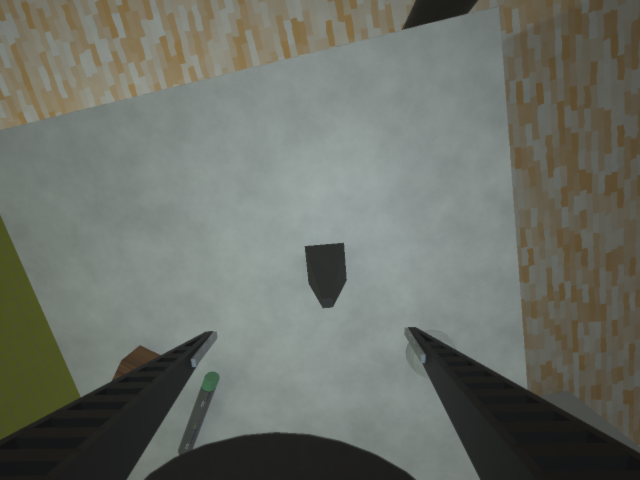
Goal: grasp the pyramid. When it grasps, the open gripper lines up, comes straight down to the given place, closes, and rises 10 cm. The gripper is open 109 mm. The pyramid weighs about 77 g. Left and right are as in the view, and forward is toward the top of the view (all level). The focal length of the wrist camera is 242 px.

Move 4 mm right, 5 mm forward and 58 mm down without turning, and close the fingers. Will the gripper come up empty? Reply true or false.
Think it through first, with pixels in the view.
Open fingertips: (252, 290) and (385, 286)
Their height above the table: 83 mm
Way in: clear.
The fingers overlap it by 23 mm from their tips.
Width at the pads: 15 mm
Once gripped, the pads press on it about 10° from head-on.
Weight: about 77 g
Center of mass: (326, 271), 3 mm horizontally from the middle of where it's gripped
The pads can hold that.
Answer: false
